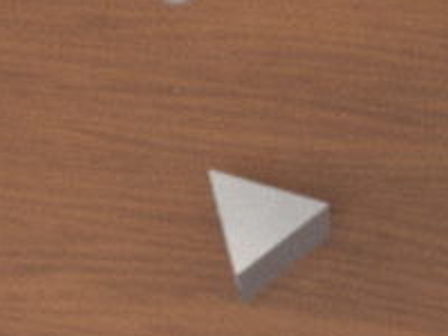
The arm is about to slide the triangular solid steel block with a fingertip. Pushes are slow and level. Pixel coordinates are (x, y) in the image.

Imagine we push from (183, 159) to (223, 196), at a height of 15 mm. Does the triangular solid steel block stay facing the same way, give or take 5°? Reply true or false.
true
